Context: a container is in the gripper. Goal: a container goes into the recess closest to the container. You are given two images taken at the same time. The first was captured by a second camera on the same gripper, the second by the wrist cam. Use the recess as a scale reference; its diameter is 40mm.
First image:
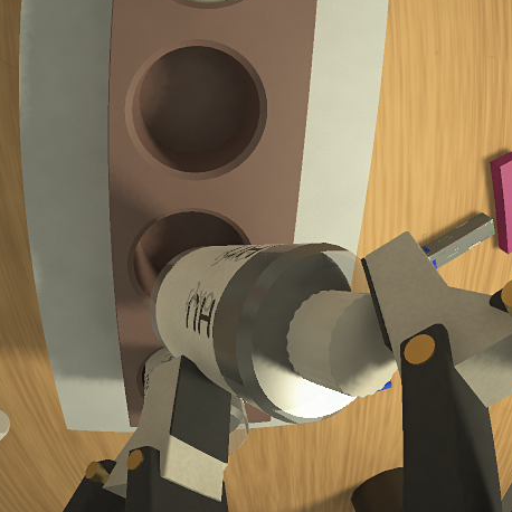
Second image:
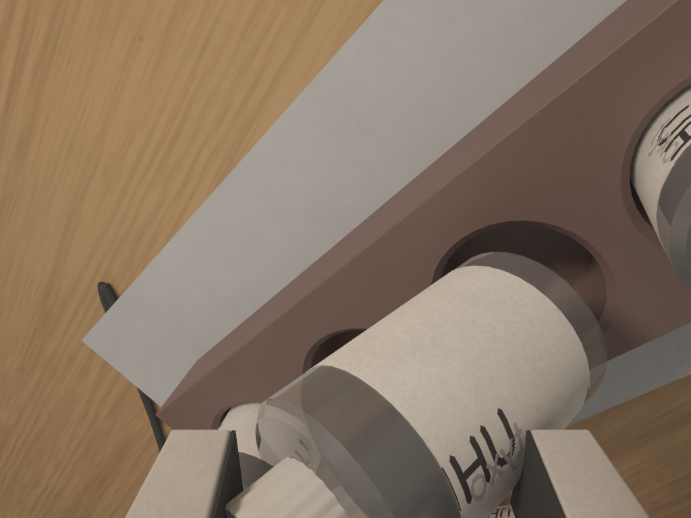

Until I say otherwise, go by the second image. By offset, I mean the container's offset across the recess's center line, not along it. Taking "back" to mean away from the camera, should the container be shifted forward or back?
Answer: back
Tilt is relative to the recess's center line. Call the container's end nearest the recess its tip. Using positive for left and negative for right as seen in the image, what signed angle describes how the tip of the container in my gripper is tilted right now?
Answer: -32°
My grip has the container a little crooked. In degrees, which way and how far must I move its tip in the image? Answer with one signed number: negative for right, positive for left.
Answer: 32°
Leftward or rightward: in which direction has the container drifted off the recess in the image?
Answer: Rightward
